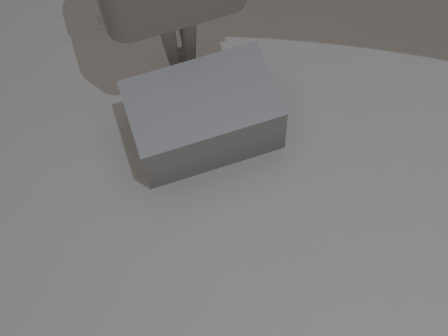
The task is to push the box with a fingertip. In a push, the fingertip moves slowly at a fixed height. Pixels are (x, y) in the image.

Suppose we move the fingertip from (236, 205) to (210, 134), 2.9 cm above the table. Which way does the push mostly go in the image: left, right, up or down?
up

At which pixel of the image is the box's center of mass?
(203, 115)

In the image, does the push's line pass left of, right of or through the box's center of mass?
Through it

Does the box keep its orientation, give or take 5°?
Yes
